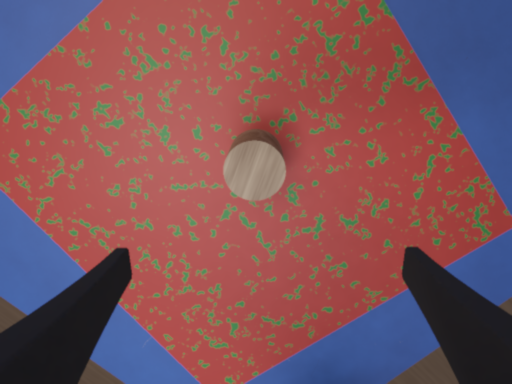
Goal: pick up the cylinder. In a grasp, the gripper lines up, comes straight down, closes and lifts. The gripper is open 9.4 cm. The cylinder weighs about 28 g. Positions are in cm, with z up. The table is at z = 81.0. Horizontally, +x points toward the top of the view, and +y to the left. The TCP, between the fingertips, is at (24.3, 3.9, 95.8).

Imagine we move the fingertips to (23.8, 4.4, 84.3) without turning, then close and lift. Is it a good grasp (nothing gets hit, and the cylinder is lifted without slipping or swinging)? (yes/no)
yes

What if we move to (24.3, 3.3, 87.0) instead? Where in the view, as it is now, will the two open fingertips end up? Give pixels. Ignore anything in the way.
(193, 184) and (359, 182)
